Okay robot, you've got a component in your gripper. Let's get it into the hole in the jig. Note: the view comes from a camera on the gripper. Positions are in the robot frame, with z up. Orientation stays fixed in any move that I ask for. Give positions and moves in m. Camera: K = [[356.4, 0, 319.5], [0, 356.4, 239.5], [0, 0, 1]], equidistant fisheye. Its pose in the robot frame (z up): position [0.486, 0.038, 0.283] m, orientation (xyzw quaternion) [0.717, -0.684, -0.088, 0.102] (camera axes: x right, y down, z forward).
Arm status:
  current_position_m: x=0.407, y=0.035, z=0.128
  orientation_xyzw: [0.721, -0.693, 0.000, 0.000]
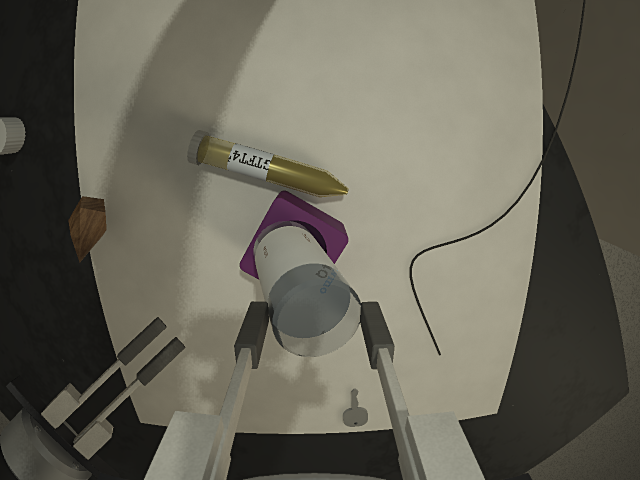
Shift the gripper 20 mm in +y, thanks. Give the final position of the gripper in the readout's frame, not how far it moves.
x=0.407, y=0.055, z=0.128
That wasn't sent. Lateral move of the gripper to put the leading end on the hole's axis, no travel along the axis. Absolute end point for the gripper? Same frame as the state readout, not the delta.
x=0.404, y=0.028, z=0.128
